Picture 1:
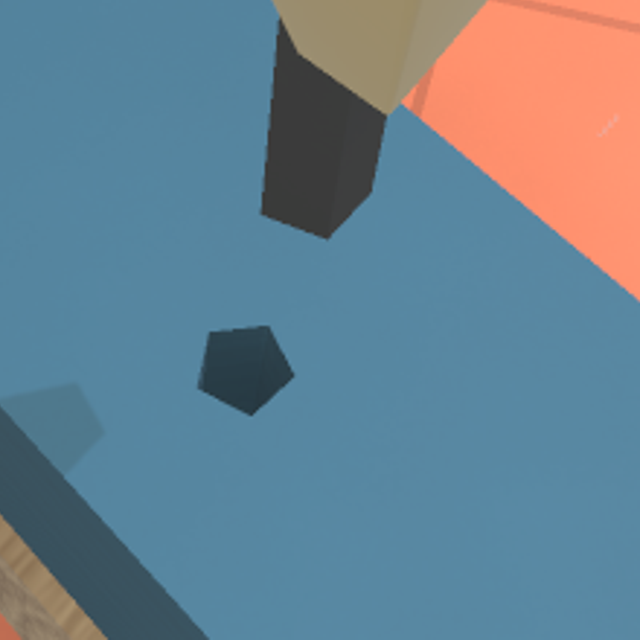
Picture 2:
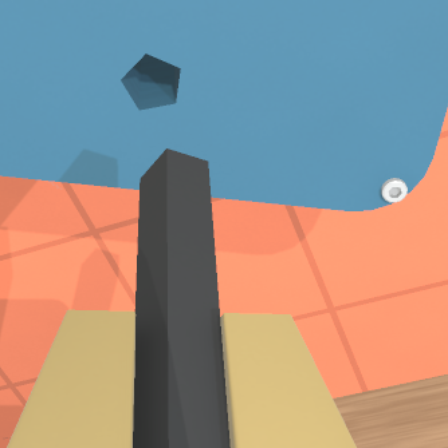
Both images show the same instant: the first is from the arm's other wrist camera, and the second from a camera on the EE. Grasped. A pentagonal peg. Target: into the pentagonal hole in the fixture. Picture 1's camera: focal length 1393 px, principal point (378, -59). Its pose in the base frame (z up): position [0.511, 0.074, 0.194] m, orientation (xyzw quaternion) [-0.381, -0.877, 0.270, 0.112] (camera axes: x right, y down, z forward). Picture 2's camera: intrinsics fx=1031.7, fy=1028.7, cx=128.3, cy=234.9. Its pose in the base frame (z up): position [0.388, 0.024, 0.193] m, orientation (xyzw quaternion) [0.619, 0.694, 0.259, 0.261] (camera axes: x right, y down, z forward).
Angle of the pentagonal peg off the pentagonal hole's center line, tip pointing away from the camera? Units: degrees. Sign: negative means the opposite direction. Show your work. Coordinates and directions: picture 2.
If it were straight, the pentagonal peg would be seen about 27° from end-on
It's seen about 30° from end-on
Its back end leans 30 - 27 = 3° away from the camera, so its tip points towards the camera
Answer: -3

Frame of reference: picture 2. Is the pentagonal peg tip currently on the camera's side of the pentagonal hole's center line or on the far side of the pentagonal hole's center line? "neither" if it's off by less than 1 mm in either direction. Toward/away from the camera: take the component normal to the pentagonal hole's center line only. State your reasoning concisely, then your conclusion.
Picture 2: tip at (177, 179), pentagonal hole at (152, 83)
Picture 1: tip at (311, 187), pentagonal hole at (244, 367)
Let g be the gap along the axis, d the offset away from picture 2's camera, and s the offset to the right in picture 2
s ≈ 3.5 mm
In picture 2 it looks 13.4 mm out along the axis: 0.38 g + 0.93 d - 0.02 s = 13.4
In picture 1 it looks 15.4 mm out along the axis: 0.44 g - 0.78 d - 0.45 s = 15.4
Solving: g = 37.3 mm, d = -0.7 mm
Answer: neither

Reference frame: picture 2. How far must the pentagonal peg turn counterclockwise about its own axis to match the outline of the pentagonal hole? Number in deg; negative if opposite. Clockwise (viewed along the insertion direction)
-5

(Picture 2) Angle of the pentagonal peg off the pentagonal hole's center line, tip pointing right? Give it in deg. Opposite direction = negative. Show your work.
Tip at (177, 179)
50 mm back along its center line: (183, 430)
If it were straight, that would be at (187, 413)
The difference has a component of 4.4 px left
At about 10.15 px/mm, that's 4.4 / 10.15 = 0.4 mm
Its back end leans asin(0.4 / 50) = 0° that way
Answer: 0
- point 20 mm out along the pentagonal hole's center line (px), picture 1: (259, 271)
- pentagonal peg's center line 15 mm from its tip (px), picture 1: (326, 87)
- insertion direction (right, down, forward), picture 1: [-0.14, 0.68, 0.72]
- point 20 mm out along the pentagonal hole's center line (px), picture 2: (152, 132)
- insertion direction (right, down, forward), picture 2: [0.02, -0.51, 0.86]
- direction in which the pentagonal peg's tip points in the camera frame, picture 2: [0.03, -0.54, 0.84]
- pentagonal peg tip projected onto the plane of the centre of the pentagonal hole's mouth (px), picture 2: (172, 79)
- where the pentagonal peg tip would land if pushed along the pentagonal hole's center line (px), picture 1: (273, 382)
